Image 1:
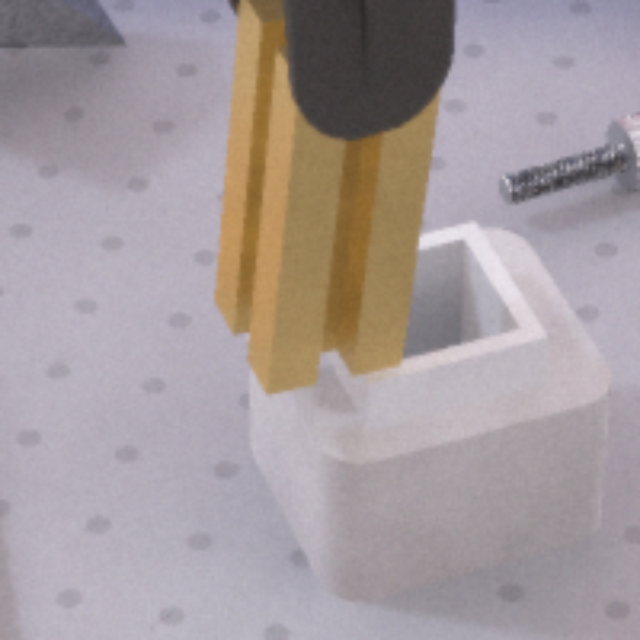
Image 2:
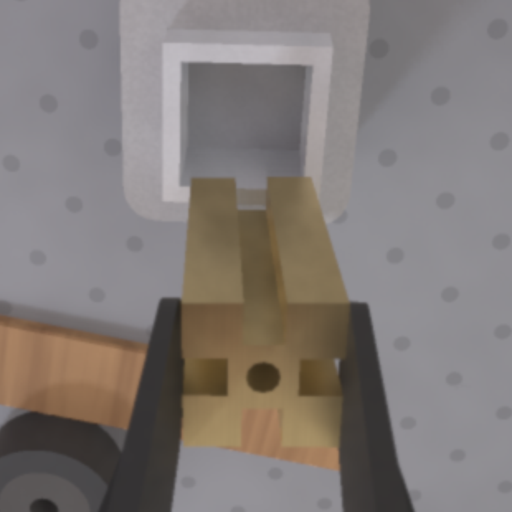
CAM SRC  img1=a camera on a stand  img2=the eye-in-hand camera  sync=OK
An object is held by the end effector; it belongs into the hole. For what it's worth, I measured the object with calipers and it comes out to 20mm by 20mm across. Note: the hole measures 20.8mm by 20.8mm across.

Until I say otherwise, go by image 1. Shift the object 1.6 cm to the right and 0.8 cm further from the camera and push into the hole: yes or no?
No. Swing the object's back end 5 degrees to the left, pivoting on its tip. Then make that move, and slide it straight in.
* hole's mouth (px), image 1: (423, 300)
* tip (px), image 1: (307, 333)
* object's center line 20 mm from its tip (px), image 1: (319, 222)
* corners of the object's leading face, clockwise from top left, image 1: (214, 301), (346, 273), (401, 365), (266, 395)
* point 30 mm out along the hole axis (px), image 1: (427, 130)
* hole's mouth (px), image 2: (243, 128)
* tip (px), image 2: (249, 234)
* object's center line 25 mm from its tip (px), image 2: (255, 290)
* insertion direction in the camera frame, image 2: [0.08, -0.53, 0.85]
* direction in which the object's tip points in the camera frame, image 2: [0.04, -0.46, 0.89]
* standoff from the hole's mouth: 0.1 cm
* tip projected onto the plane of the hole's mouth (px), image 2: (250, 230)
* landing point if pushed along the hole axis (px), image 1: (307, 340)

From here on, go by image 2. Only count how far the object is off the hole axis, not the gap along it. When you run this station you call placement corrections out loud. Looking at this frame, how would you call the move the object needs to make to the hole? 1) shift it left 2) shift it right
1

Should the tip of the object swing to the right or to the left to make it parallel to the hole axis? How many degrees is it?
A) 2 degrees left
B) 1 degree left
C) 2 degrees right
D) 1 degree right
C
